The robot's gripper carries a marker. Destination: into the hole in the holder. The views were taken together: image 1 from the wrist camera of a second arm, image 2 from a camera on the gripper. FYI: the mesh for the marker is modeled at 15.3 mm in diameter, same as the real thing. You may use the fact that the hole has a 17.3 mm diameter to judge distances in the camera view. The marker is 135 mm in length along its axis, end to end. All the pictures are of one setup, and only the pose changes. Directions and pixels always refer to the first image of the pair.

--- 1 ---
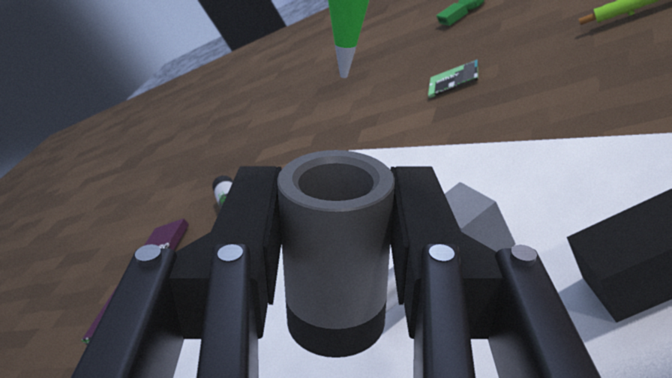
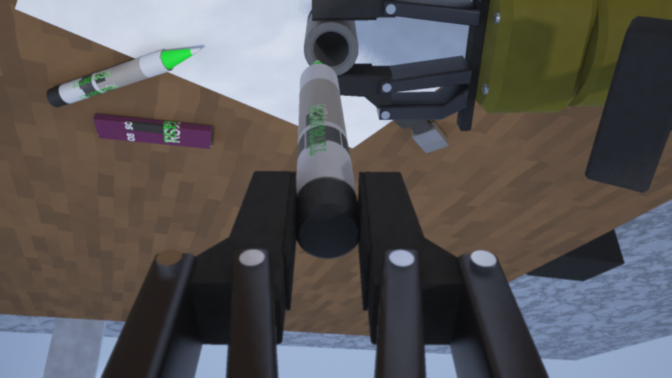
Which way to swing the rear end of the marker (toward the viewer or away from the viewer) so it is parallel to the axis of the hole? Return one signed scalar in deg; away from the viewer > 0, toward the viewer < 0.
2
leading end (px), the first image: x=343, y=76
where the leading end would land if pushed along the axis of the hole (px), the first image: x=343, y=163

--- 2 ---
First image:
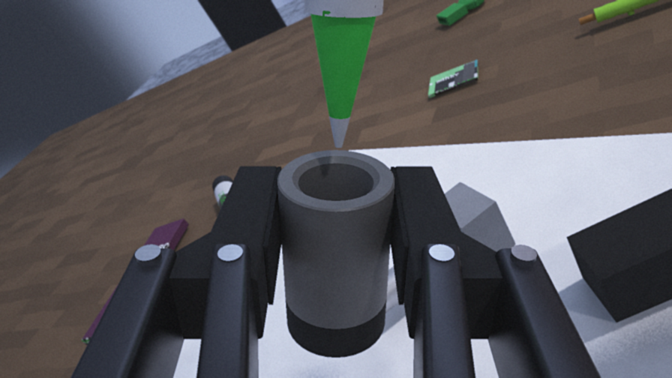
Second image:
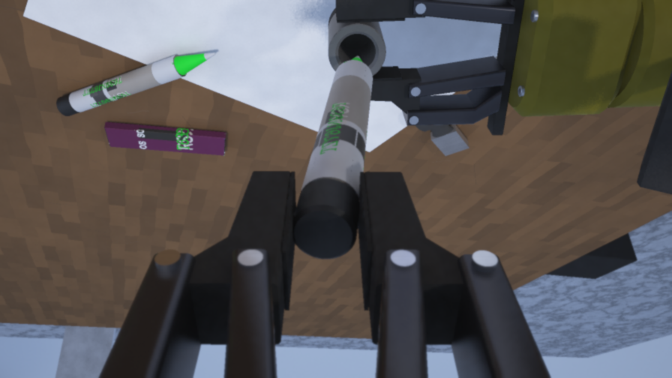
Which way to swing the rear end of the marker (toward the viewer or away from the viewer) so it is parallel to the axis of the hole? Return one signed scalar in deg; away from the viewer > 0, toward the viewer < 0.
-6
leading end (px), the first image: x=338, y=146
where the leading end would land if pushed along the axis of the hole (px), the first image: x=338, y=176

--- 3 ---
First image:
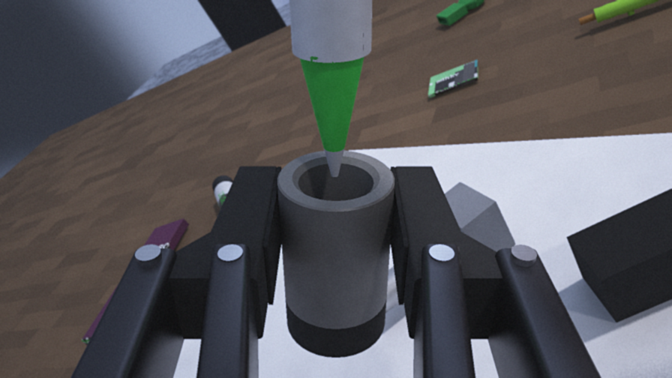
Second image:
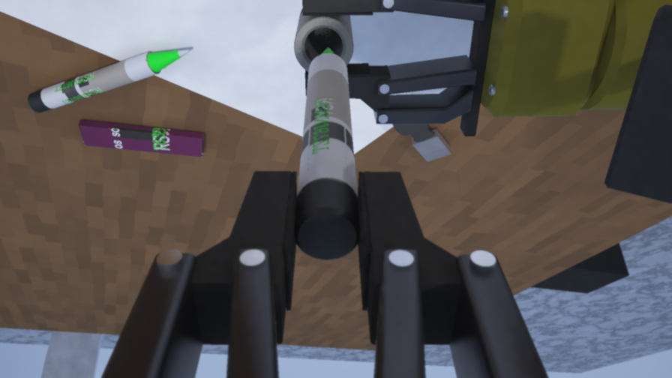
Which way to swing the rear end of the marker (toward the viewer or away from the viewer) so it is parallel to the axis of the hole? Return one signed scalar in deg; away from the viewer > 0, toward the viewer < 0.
0
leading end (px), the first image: x=334, y=175
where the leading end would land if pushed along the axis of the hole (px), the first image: x=334, y=181

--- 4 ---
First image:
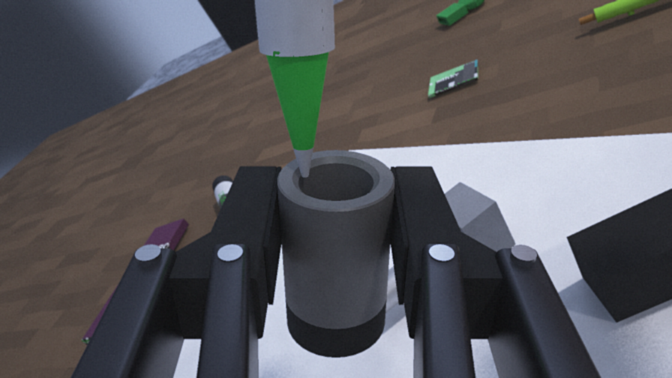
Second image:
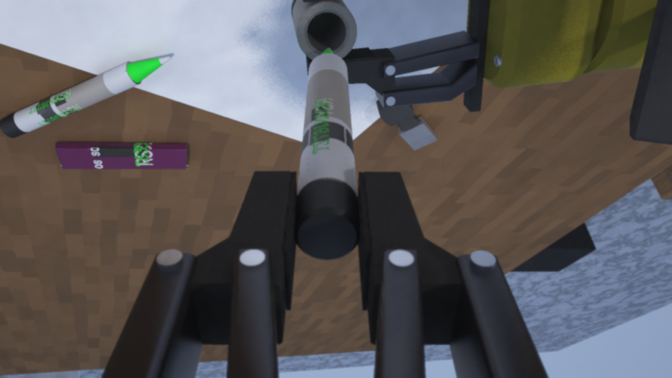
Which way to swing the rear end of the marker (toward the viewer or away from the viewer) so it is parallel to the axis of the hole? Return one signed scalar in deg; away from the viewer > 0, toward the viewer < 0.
-7
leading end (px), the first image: x=305, y=176
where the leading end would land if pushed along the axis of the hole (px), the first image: x=305, y=176

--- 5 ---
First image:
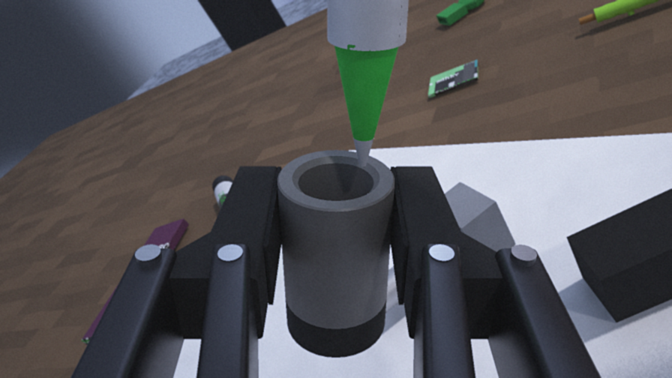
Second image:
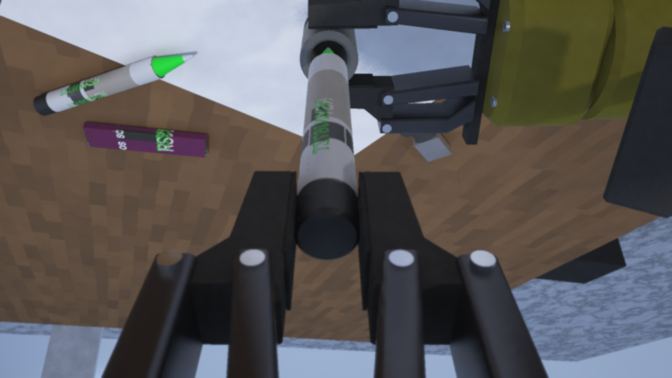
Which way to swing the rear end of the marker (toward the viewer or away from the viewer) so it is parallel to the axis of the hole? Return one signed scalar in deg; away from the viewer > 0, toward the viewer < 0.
0
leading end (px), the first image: x=362, y=165
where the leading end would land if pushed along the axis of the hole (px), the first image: x=362, y=176

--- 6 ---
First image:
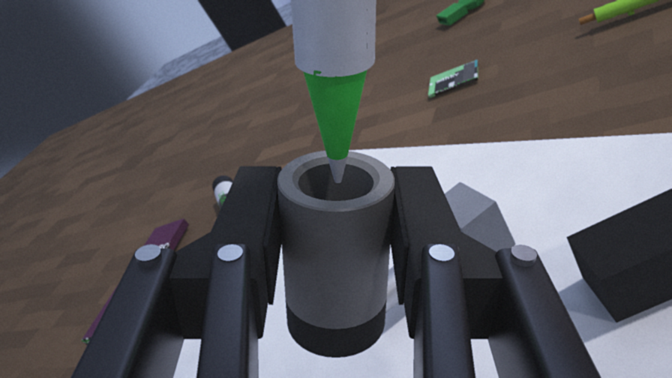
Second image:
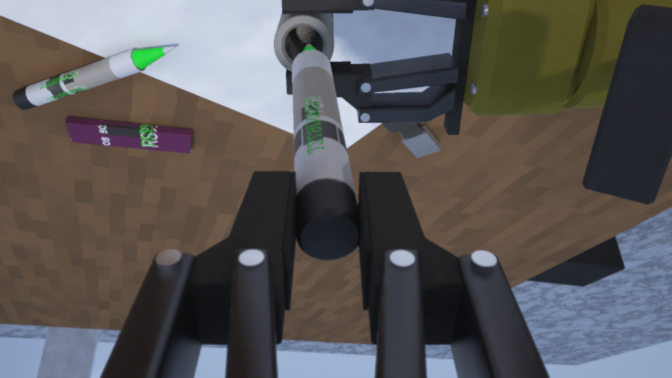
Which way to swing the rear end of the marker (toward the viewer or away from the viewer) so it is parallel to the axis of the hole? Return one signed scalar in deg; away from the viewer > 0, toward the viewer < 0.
4
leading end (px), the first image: x=338, y=181
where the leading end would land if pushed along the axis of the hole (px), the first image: x=338, y=181
